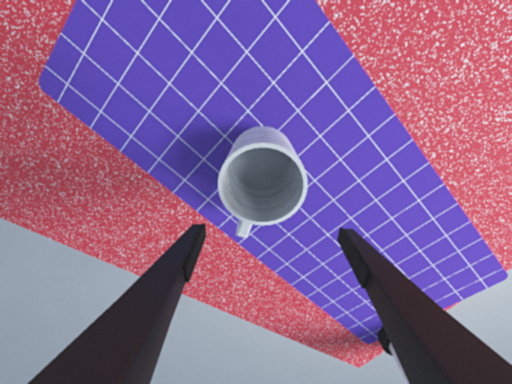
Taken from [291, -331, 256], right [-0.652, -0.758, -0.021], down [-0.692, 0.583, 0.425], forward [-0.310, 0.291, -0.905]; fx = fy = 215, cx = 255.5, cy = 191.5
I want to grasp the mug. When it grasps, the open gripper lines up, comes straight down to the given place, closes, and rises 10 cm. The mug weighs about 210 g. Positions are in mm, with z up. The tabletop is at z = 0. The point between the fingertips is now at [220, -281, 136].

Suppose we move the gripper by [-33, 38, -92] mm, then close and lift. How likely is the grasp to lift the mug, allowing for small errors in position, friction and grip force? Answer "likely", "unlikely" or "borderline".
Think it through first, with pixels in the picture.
Open fingertips: [222, 219] and [299, 221]
Their height above the table: 44 mm
Way in: clear.
The fingers overlap it by 33 mm from their tips.
Width at the pads: 12 mm
Once gripped, the pads press on it head-on.
Weight: about 210 g
Center of mass: [260, 173], 57 mm horizontally from the middle of where it's gripped
The pads can hold that.
Answer: likely

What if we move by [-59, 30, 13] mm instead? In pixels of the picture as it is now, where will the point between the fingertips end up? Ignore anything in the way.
[291, 313]

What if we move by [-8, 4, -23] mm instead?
[272, 222]
